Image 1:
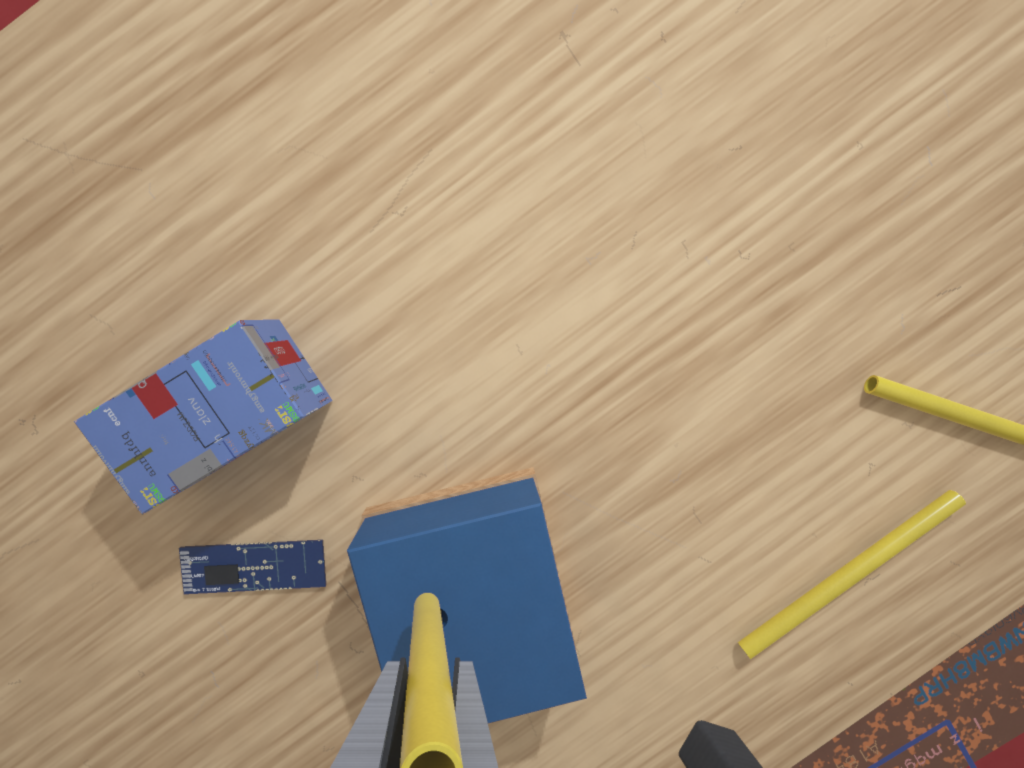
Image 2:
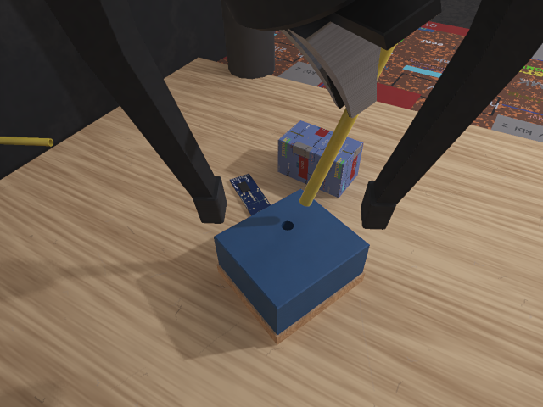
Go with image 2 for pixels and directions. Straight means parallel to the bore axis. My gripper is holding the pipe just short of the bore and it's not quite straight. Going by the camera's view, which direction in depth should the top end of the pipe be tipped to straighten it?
Toward the camera
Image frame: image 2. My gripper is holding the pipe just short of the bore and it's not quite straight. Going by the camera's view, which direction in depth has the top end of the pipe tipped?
Away from the camera
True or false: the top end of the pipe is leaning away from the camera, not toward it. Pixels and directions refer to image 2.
True
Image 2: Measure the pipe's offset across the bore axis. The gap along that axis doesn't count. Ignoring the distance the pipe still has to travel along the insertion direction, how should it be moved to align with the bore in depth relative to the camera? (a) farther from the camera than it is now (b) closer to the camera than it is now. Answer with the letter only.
b
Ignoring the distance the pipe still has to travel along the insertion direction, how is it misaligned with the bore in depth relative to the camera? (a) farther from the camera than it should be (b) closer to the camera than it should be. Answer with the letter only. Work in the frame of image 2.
a
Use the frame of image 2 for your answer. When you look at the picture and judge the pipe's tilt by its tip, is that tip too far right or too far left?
The tip is too far left.
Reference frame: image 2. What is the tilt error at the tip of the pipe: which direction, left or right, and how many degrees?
Left, 19°
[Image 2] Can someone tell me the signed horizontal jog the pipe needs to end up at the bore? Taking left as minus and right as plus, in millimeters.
-11 mm
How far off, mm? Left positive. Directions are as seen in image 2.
-11 mm
